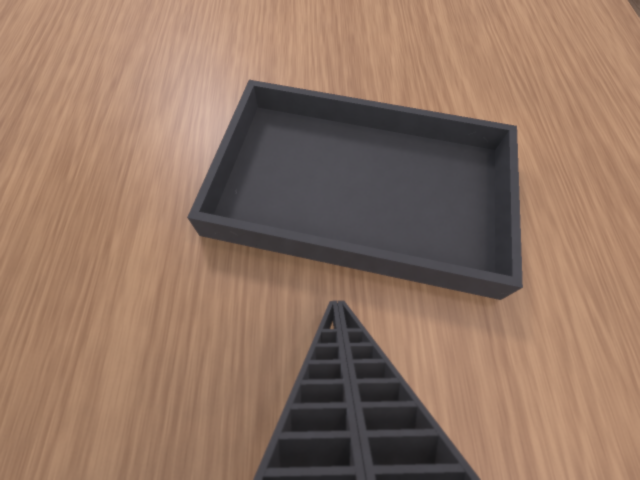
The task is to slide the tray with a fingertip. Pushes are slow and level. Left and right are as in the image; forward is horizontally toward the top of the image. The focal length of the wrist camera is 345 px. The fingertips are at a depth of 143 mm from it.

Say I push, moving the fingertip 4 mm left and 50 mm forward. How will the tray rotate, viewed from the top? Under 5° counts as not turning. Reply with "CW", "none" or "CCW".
CW
